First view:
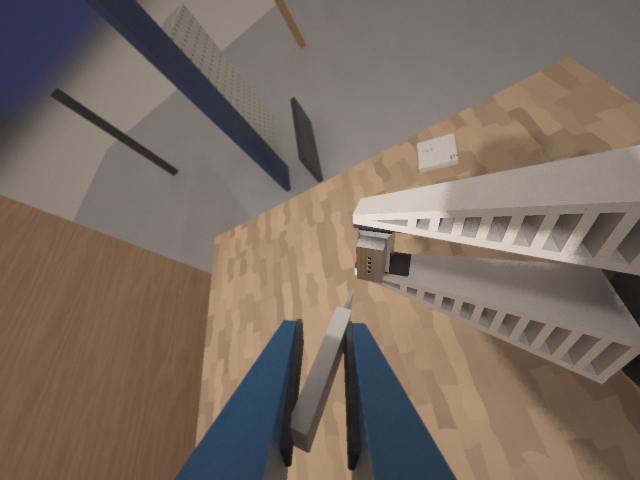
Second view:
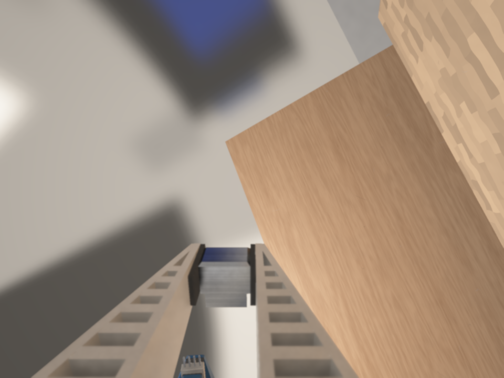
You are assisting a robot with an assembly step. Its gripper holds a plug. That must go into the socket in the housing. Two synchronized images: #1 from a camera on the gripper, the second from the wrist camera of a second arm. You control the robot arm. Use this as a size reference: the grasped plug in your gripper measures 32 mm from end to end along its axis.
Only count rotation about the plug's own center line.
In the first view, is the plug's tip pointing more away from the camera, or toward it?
away
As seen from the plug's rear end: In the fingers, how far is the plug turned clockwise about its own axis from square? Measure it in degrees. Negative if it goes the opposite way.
-1
